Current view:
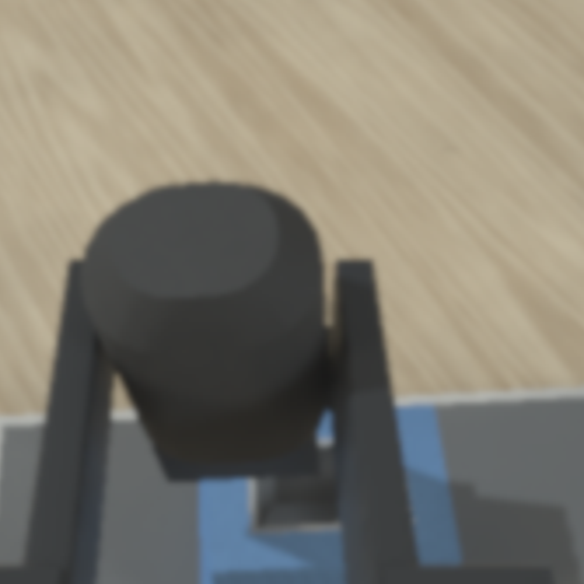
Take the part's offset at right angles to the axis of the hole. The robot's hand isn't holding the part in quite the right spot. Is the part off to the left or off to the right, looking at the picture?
It's off to the left.
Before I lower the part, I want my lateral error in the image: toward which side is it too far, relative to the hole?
The left.
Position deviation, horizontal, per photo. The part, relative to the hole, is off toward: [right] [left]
Left
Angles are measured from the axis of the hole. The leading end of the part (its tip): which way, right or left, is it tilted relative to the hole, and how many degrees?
Right, 3°
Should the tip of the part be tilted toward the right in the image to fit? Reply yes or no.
no
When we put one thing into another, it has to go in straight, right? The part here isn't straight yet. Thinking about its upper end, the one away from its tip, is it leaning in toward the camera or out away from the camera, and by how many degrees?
In toward the camera, 16 degrees.
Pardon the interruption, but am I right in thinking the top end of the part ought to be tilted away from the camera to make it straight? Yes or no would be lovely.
Yes
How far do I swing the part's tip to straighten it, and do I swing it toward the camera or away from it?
16°, toward the camera
